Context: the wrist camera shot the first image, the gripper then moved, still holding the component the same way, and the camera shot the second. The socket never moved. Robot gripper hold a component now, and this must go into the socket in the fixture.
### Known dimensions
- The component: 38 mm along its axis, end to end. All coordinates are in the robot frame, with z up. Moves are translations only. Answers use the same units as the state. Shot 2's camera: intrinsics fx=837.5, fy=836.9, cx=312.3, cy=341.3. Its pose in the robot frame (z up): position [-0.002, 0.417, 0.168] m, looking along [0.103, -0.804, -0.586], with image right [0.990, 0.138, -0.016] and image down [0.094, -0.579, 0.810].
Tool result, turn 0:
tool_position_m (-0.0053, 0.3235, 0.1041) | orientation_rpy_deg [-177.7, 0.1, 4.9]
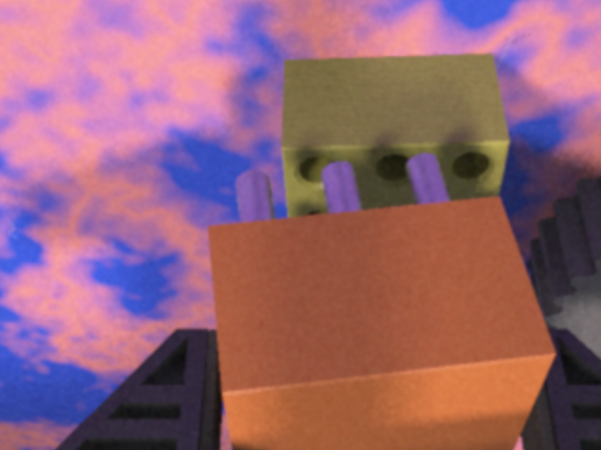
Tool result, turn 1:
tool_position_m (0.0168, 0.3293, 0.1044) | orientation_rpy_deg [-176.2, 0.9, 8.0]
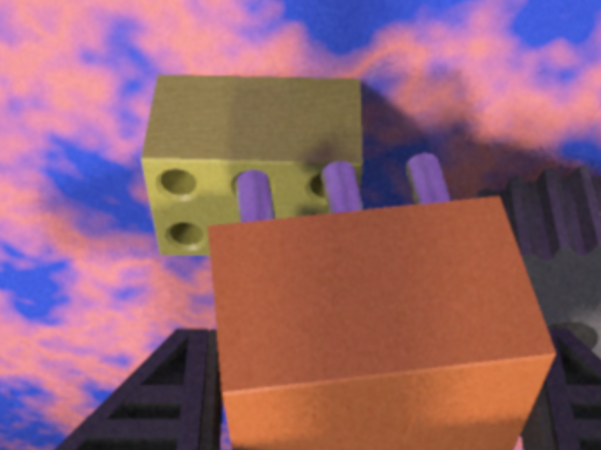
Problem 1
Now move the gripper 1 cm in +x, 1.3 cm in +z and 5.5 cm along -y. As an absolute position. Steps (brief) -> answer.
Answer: Now at (0.0168, 0.3293, 0.1044)
Move by (0.0100, -0.0550, 0.0130)
x: 0.0168 + 0.0100 = 0.0268
y: 0.3293 - 0.0550 = 0.2743
z: 0.1044 + 0.0130 = 0.1174
Answer: (0.0268, 0.2743, 0.1174)
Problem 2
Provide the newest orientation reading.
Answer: [-176.2, 0.9, 8.0]
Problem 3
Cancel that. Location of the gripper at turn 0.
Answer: (-0.0053, 0.3235, 0.1041)
